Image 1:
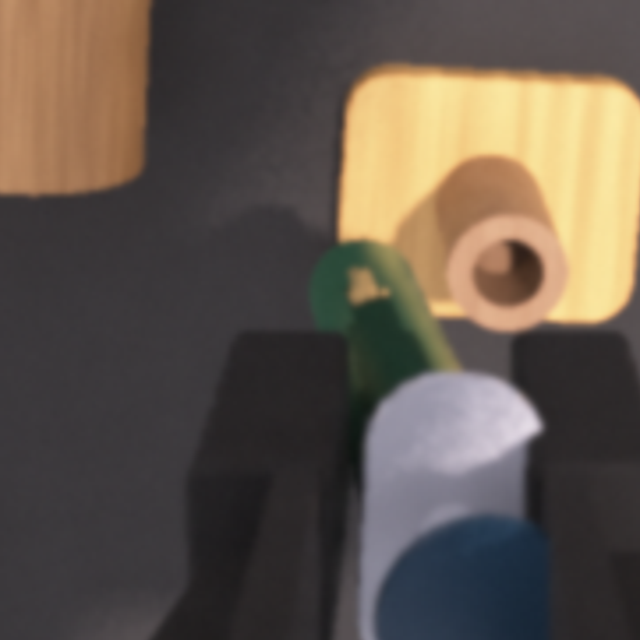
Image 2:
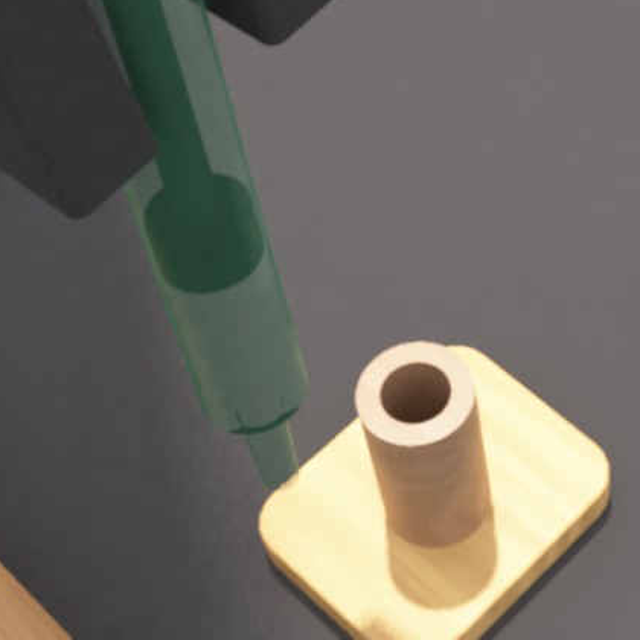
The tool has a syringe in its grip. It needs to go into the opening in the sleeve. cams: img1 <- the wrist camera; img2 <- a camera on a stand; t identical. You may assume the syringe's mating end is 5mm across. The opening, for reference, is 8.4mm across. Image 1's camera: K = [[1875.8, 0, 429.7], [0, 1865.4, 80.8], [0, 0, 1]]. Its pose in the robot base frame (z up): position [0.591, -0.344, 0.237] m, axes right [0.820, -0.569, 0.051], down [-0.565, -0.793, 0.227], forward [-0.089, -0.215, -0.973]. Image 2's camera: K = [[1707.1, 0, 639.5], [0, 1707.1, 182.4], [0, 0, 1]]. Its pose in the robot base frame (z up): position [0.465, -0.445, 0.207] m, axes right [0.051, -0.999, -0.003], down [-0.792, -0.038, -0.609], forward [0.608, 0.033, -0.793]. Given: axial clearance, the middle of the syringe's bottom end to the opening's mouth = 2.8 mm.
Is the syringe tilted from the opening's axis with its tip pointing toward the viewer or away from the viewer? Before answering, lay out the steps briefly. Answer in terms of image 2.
If it were straight, the syringe would be seen about 30° from end-on
It's seen about 37° from end-on
Its back end leans 37 - 30 = 7° away from the viewer, so its tip points toward the viewer
Answer: Toward
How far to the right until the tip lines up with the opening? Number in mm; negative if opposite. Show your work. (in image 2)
Tip at (281, 475), opening at (415, 392)
Gap along the axis ≈ 2.8 mm
Pushed straight in, it lands at (285, 487)
Its miss has a component of 151.1 px to the left
Scale that way ≈ 8.85 px/mm
Offset = 151.1 / 8.85 = 17.1 mm
Answer: 17.1
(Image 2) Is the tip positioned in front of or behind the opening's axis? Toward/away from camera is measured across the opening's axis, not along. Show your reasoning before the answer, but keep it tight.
Image 2: tip at (281, 475), opening at (415, 392)
Image 1: tip at (350, 255), opening at (508, 273)
Let g be the gap along the axis, d the offset away from image 2's camera, and s the offset to the right in image 2
s ≈ -17.1 mm
In image 2 it looks -5.7 mm out along the axis: 0.52 g + 0.85 d + 0.07 s = -5.7
In image 1 it looks -6.7 mm out along the axis: 0.34 g - 0.63 d + 0.7 s = -6.7
Solving: g = 2.7 mm, d = -6.9 mm
Answer: In front
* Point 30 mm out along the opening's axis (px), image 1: (536, 371)
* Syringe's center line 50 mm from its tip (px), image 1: (398, 387)
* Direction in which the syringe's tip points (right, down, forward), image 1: [-0.12, -0.14, 0.98]
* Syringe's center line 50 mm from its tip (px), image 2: (182, 160)
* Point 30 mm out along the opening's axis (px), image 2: (384, 244)
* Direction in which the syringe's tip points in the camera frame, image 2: [0.03, 0.69, 0.72]
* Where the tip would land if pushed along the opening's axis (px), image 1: (350, 248)
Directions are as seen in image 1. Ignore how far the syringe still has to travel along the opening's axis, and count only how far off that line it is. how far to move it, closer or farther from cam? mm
farther, 6.0 mm
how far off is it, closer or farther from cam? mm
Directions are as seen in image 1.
closer, 6.0 mm
